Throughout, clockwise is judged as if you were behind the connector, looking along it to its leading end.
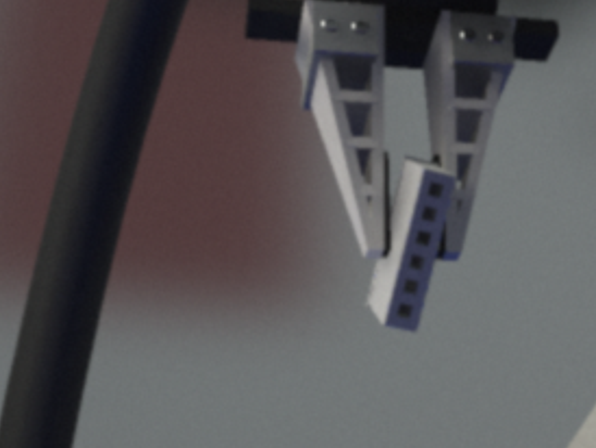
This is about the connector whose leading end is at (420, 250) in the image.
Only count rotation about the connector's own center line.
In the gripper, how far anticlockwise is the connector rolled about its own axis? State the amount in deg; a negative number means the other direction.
10
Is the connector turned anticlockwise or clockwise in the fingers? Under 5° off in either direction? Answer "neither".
anticlockwise
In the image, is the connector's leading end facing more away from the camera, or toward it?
toward
